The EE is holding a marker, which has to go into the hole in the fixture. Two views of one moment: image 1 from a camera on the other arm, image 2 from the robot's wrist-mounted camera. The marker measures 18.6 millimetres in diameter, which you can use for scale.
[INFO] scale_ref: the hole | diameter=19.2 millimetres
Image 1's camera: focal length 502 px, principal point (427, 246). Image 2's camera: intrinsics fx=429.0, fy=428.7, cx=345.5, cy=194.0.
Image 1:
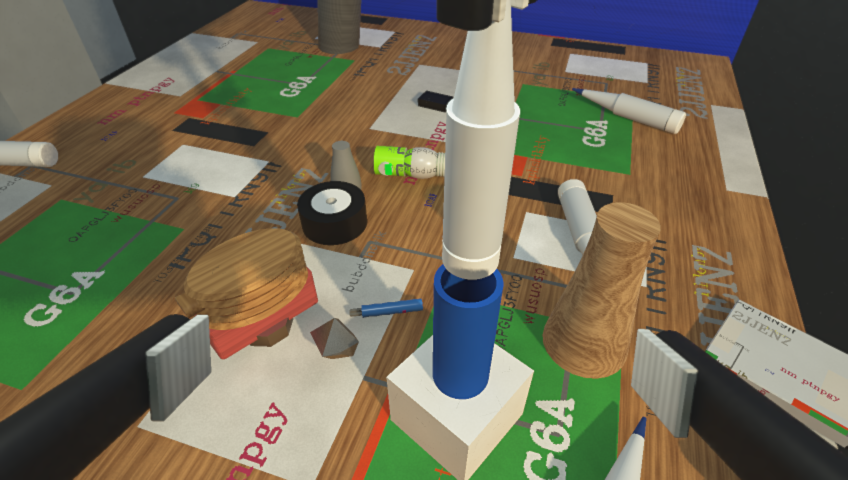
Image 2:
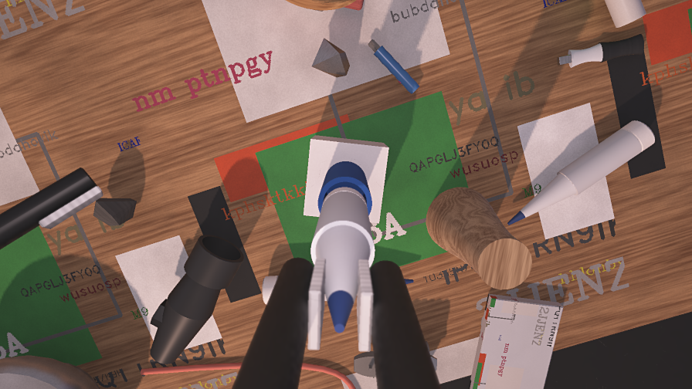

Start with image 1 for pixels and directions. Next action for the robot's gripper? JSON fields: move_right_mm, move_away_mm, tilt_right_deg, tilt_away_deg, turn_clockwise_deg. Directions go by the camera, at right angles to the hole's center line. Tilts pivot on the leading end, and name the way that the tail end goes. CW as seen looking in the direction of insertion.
{"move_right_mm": 0.0, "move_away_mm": 0.1, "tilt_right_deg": 0, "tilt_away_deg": 0, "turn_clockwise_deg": 0}
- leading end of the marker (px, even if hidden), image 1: (470, 260)
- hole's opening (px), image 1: (468, 281)
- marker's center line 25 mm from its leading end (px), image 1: (475, 201)
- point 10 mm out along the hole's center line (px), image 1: (470, 260)
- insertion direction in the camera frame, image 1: [0.00, 0.73, 0.69]
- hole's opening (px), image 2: (345, 203)
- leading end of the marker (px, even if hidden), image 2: (344, 208)
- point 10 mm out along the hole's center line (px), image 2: (344, 208)
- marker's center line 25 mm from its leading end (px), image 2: (343, 224)
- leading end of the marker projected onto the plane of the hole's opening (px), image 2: (344, 203)
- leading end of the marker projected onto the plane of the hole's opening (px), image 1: (468, 281)
